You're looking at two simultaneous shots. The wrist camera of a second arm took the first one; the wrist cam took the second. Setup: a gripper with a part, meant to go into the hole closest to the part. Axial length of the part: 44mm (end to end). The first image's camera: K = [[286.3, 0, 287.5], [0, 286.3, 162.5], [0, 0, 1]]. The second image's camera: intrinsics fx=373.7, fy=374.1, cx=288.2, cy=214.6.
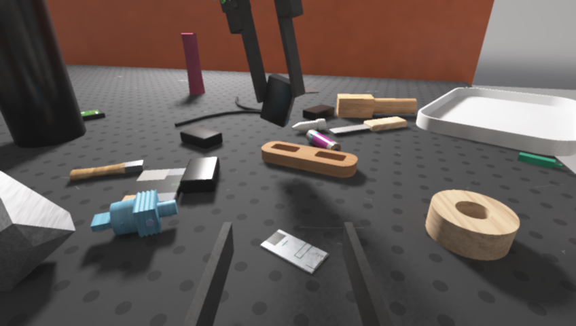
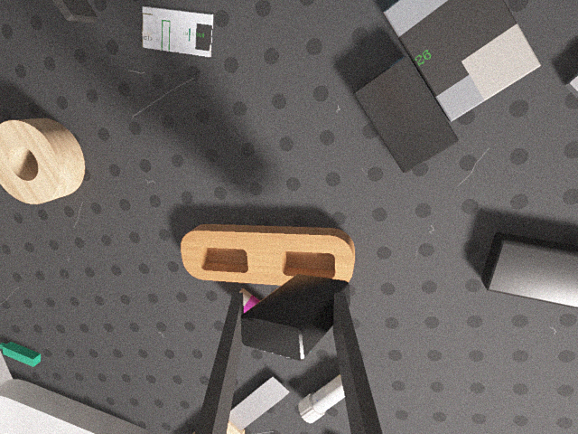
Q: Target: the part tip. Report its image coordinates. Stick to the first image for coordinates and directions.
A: (273, 120)

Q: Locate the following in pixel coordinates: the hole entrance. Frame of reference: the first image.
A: (285, 147)

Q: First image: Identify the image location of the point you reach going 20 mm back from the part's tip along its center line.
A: (278, 102)

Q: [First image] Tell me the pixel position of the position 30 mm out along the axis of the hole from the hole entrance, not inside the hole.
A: (285, 119)

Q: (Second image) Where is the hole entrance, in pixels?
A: (307, 264)

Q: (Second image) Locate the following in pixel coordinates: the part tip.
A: (322, 289)

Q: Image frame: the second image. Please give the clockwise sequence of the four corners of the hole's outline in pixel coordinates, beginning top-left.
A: (280, 251), (335, 253), (335, 278), (282, 275)

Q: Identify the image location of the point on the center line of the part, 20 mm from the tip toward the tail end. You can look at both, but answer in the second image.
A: (301, 308)

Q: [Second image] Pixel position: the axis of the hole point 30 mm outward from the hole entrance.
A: (295, 292)

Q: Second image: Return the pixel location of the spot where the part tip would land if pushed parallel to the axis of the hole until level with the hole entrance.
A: (330, 264)

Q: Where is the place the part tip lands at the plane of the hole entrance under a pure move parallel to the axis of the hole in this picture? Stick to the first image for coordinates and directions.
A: (274, 146)

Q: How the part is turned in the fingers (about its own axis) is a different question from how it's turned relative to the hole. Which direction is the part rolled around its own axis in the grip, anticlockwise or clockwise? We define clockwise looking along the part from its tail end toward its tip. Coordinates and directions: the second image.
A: anticlockwise

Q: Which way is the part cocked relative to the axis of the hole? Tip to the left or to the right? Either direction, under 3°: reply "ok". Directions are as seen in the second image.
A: right

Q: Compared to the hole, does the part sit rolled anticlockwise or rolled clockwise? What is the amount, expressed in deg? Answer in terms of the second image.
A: 4° anticlockwise

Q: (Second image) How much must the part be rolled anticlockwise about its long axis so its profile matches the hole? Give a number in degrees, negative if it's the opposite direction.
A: -4

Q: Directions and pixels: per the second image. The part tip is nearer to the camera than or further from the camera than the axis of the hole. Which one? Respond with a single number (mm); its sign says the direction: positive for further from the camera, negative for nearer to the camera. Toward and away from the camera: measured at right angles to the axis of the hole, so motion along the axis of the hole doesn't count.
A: -5.2

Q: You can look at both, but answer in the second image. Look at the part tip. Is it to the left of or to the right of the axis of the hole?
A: right

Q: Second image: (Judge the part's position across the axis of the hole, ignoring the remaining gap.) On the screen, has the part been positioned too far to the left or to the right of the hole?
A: It has been positioned too far to the right.

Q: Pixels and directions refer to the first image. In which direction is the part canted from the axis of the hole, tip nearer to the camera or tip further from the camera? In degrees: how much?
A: 11° further

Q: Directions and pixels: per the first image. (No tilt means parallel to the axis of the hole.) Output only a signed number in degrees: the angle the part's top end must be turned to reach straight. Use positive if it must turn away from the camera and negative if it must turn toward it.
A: 11
